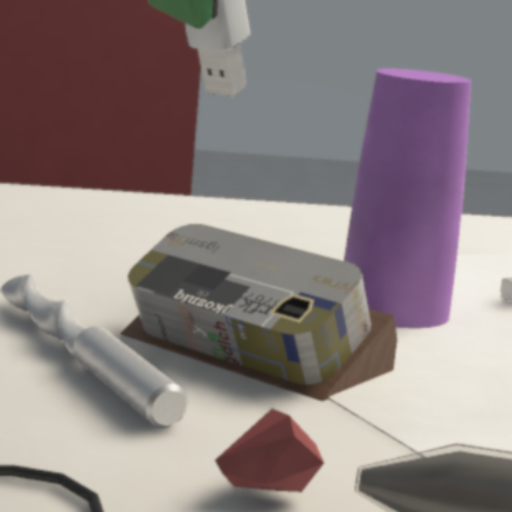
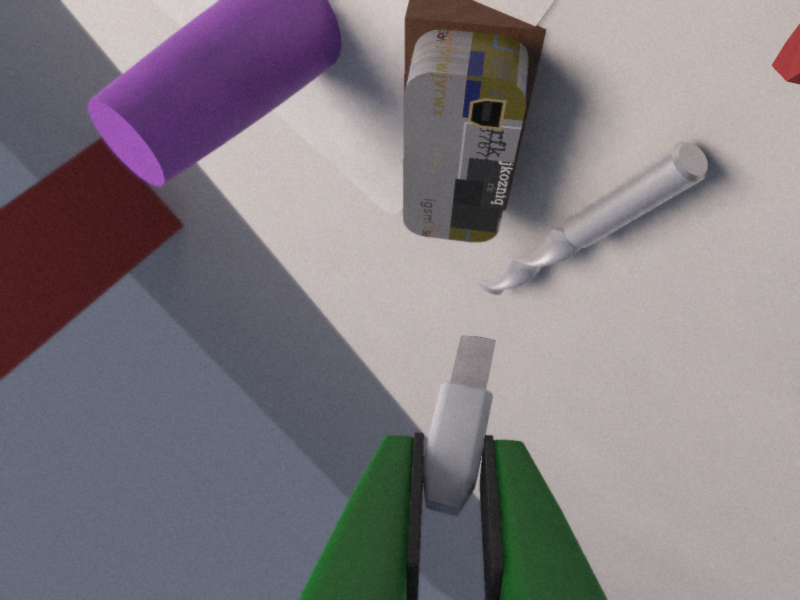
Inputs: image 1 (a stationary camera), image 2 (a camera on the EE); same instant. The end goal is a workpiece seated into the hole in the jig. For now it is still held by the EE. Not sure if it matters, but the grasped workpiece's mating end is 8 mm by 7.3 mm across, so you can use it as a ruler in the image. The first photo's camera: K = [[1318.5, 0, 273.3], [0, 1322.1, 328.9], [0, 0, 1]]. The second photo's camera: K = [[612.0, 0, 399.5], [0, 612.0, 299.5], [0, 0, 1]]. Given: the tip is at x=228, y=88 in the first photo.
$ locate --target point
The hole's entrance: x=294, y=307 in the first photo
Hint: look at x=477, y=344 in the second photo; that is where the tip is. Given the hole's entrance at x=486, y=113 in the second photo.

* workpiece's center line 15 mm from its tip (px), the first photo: x=217, y=29
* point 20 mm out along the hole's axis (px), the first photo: x=280, y=248
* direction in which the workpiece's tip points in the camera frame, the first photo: [0.15, 0.82, 0.55]
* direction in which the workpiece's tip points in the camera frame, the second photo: [0.25, -0.83, 0.49]
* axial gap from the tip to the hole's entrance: 70 mm
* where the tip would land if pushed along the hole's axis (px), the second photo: x=498, y=119
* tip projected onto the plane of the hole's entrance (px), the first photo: x=282, y=314
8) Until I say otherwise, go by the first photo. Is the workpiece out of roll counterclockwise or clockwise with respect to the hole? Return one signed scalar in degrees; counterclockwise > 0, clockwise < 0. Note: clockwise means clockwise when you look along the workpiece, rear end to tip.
2
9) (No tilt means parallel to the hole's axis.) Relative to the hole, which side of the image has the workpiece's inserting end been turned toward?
Left
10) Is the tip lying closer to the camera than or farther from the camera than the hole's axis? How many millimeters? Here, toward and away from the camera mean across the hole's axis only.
closer, 2 mm
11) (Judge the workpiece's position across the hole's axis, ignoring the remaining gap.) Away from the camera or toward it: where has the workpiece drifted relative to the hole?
Toward it
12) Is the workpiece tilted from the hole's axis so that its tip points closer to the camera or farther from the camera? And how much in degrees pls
closer, 5°
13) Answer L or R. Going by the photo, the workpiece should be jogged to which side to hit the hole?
R
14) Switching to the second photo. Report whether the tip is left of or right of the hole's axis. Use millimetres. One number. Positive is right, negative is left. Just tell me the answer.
3
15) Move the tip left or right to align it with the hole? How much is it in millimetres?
left, 3 mm
